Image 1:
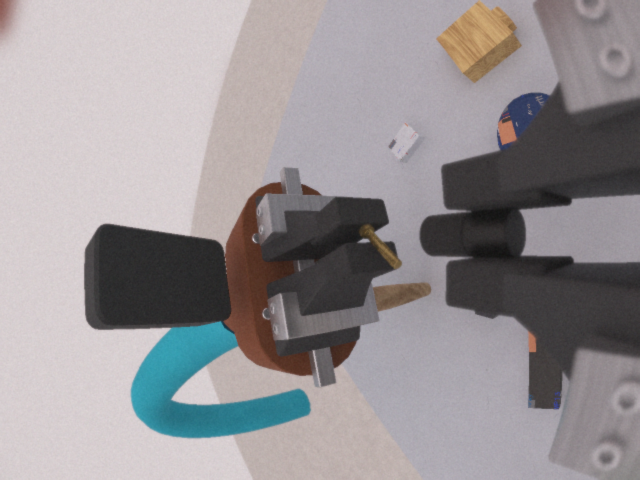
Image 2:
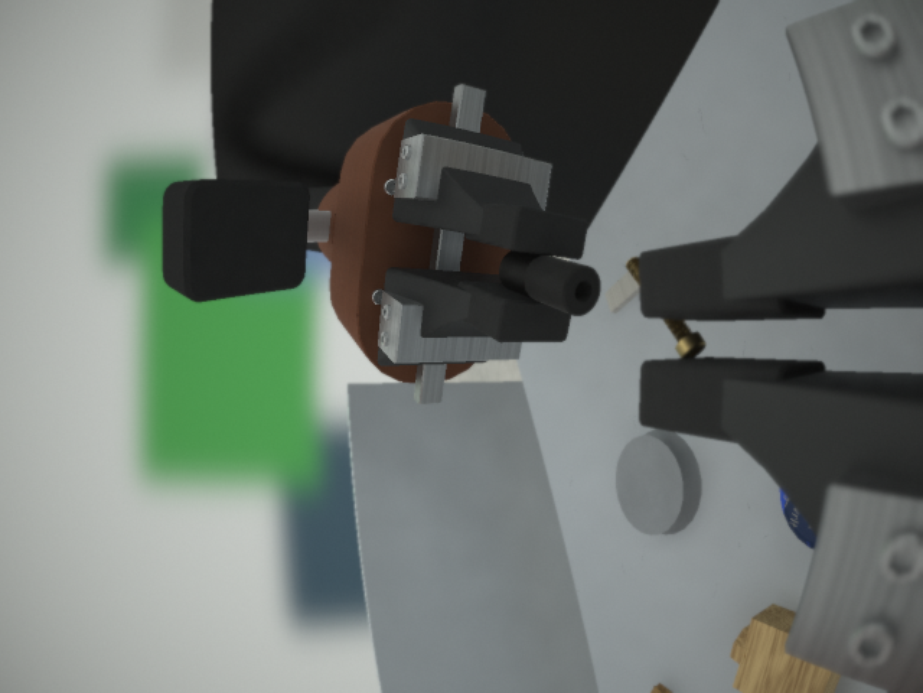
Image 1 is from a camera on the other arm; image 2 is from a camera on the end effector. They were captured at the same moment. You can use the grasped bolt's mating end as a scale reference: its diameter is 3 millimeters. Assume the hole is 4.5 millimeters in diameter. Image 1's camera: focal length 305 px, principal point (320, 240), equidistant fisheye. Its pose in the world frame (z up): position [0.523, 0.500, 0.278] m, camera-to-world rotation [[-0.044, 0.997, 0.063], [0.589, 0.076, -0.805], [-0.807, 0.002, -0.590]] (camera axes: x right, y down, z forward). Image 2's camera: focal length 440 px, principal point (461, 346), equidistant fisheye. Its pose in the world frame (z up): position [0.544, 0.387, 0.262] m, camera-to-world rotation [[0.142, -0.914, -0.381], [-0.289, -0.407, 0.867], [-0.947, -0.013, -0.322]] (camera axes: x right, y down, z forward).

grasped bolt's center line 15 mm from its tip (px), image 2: (679, 329)
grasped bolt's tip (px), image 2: (632, 262)
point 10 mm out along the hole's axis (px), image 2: (619, 304)
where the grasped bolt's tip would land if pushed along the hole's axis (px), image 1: (429, 267)
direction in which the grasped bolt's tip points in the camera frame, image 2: [-0.32, -0.79, 0.53]
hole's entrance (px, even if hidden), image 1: (432, 235)
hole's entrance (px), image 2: (583, 291)

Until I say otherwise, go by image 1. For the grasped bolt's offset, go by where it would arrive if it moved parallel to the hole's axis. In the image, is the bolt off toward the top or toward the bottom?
Bottom

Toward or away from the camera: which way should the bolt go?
Away from the camera

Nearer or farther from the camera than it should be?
nearer
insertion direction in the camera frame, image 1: [0.45, -0.02, -0.89]

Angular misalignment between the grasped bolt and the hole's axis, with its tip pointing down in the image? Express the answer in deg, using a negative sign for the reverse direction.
33.6
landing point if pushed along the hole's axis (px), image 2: (586, 251)
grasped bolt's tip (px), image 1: (398, 265)

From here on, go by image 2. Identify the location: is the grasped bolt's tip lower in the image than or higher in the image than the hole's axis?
higher

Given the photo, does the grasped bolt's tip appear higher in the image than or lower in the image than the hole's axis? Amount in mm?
higher, 7.8 mm
